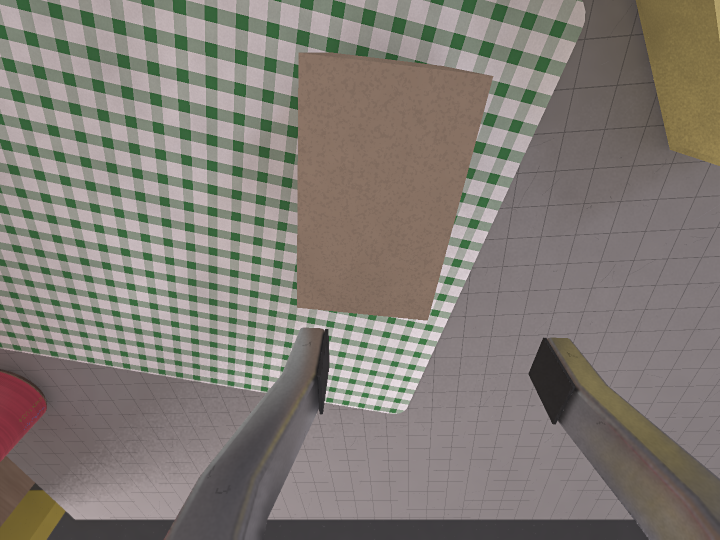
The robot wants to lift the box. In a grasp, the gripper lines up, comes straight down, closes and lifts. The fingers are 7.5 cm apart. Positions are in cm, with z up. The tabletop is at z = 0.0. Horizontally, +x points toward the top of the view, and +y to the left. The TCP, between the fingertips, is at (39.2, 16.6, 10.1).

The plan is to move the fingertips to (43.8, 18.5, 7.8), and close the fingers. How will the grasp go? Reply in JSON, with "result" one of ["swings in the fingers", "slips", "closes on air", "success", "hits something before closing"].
{"result": "success"}

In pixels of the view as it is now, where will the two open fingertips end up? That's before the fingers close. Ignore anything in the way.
(276, 204) and (488, 211)

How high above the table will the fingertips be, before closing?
7.8 cm

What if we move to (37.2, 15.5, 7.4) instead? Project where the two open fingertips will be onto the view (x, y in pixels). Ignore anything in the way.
(361, 337) and (524, 344)

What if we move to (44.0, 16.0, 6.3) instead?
(349, 184) and (545, 191)

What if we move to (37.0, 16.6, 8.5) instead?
(335, 356) and (506, 363)
